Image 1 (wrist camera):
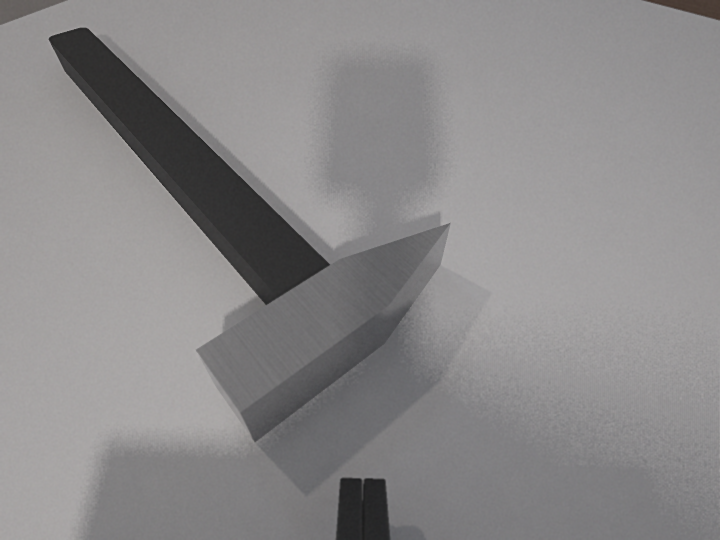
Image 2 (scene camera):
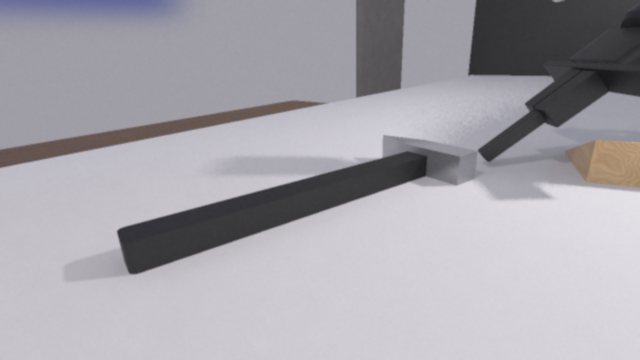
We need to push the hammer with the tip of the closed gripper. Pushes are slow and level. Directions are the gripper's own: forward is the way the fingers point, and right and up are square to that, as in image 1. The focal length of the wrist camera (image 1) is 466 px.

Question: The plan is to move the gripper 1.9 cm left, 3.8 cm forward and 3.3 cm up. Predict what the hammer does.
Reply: It slides along with almost no turn.
